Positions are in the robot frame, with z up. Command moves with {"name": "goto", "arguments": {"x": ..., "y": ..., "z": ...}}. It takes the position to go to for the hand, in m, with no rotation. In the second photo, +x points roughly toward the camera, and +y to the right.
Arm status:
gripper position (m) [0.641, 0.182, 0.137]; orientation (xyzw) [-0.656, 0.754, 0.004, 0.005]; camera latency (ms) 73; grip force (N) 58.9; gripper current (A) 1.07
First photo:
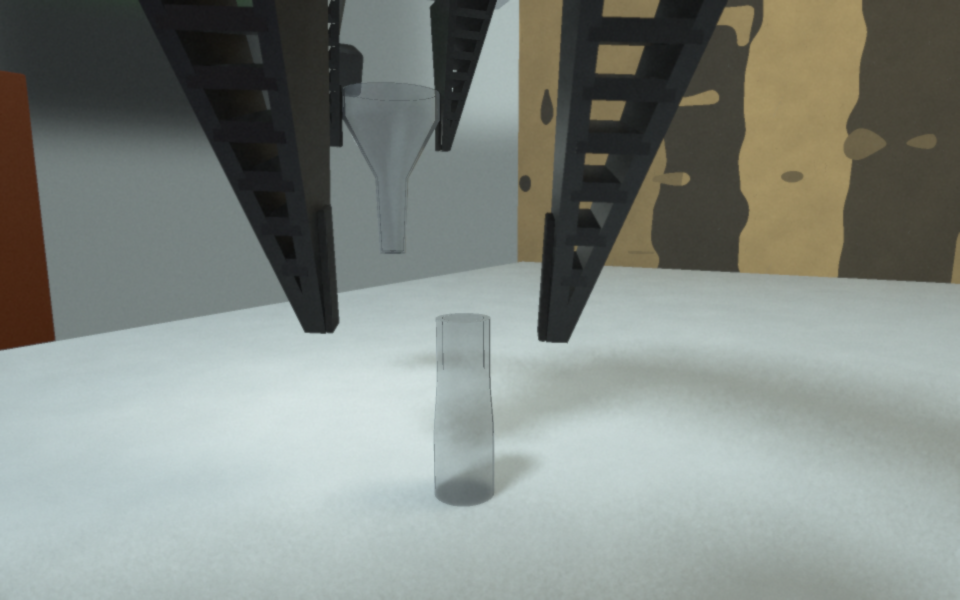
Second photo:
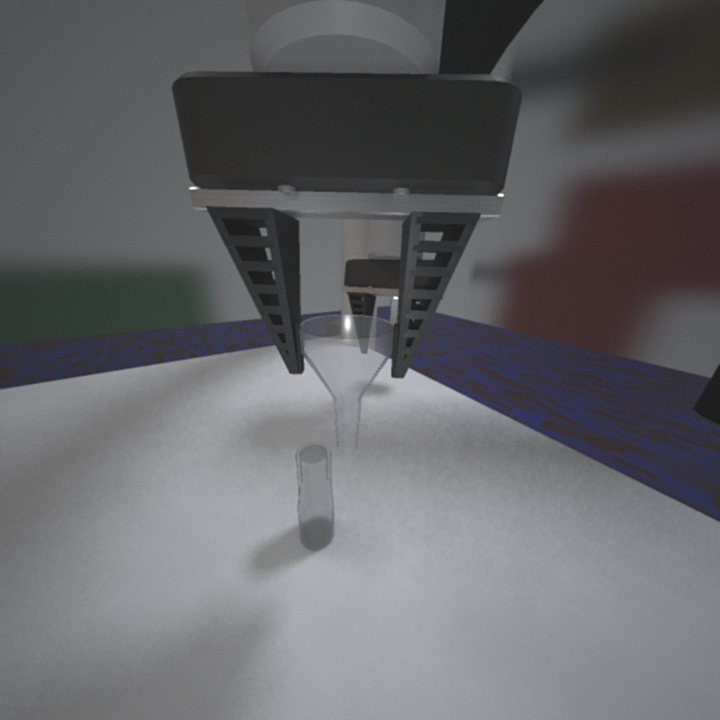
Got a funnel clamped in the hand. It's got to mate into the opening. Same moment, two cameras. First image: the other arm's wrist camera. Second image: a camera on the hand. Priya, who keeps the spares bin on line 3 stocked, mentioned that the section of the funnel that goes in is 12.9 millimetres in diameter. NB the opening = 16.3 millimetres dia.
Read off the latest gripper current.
1.07 A
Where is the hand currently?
[0.641, 0.182, 0.137]
